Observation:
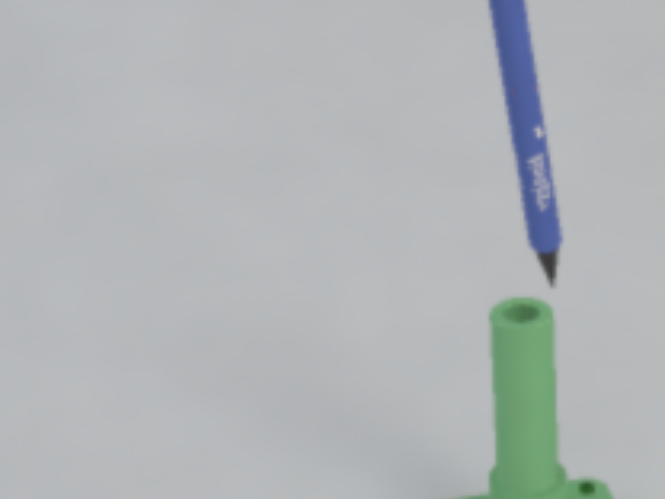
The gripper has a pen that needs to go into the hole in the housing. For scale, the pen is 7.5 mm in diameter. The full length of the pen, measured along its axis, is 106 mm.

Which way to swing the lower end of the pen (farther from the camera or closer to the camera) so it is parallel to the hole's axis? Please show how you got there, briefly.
If it were straight, the pen would be seen about 60° from end-on
It's seen about 48° from end-on
Its top leans 60 - 48 = 12° closer to the camera, so its lower end points farther from the camera
So: Closer
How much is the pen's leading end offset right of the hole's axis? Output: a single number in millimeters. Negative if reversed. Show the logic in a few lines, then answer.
Lower end at [552, 286], hole at [521, 312]
Gap along the axis ≈ 6.4 mm
Pushed straight in, it lands at [553, 310]
Its miss has a component of 32.0 px right
Scale that way ≈ 4.35 px/mm
Offset = 32.0 / 4.35 = 7.4 mm
So: 7.4
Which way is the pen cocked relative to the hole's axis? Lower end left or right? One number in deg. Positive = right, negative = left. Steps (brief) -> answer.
Lower end at [552, 286]
50 mm back along its center line: [525, 117]
If it were straight, that would be at [546, 88]
The difference has a component of 22.2 px left
At about 4.58 px/mm, that's 22.2 / 4.58 = 4.8 mm
Its top leans asin(4.8 / 50) = 6° that way, so its lower end points right
So: 6
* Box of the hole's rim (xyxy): [503, 303, 539, 321]
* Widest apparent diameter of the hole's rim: 37 px
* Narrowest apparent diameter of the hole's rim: 18 px
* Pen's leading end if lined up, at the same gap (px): [520, 288]
